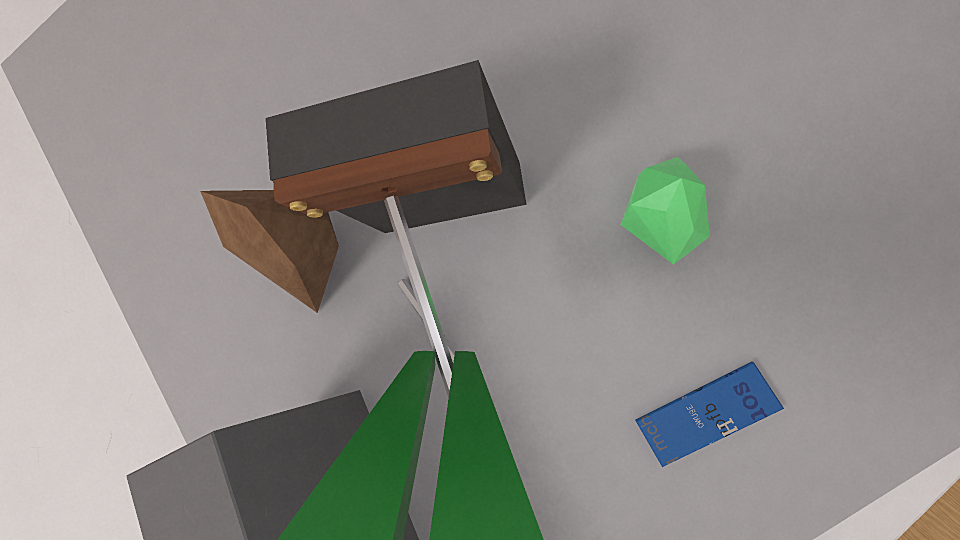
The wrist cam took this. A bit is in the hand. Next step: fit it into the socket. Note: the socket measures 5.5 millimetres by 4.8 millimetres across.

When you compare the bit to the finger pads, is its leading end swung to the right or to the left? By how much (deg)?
Left, 19°

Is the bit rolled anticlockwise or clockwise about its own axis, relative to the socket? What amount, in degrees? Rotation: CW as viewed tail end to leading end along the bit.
Unclear from this view: probably between 32° clockwise and 0°. I'd look again from closer, or from another side.

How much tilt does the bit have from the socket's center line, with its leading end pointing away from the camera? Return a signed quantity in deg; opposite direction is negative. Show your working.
If it were straight, the bit would be seen about 71° from end-on
It's seen about 72° from end-on
Its tail end leans 72 - 71 = 1° further from the camera, so its leading end points nearer to the camera
Answer: -1

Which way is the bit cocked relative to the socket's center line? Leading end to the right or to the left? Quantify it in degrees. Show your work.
Leading end at (390, 197)
50 mm back along its center line: (435, 334)
If it were straight, that would be at (407, 341)
The difference has a component of 28.9 px to the right
At about 3.01 px/mm, that's 28.9 / 3.01 = 9.6 mm
Its tail end leans asin(9.6 / 50) = 11° that way, so its leading end points to the left
Answer: Left, 11°

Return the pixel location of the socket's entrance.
(389, 189)

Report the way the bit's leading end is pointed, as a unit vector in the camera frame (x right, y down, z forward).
[-0.32, -0.94, 0.10]

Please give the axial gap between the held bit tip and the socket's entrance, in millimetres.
2.1 mm

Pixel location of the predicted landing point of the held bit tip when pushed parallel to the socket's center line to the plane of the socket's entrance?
(390, 192)
